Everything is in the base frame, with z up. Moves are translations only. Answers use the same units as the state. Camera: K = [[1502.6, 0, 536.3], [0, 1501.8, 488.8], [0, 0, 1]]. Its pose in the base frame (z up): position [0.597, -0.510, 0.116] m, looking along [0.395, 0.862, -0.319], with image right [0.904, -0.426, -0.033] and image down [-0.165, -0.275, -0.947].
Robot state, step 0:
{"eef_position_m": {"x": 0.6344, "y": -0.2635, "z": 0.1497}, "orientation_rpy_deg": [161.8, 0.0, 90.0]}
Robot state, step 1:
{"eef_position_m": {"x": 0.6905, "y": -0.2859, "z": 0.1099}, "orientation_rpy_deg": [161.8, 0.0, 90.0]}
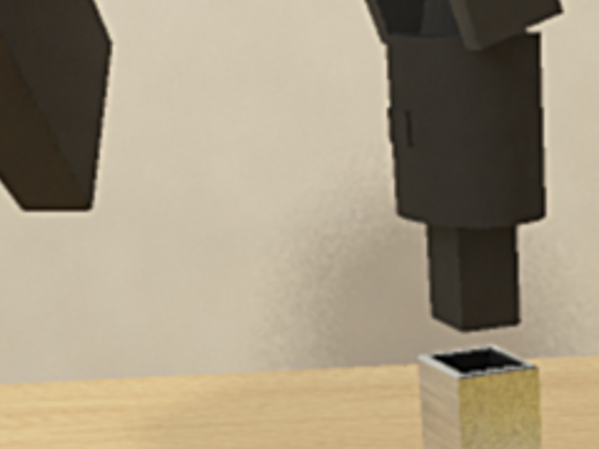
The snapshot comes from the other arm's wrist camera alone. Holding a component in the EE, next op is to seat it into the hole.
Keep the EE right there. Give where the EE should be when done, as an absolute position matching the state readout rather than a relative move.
{"x": 0.6905, "y": -0.2859, "z": 0.1099}
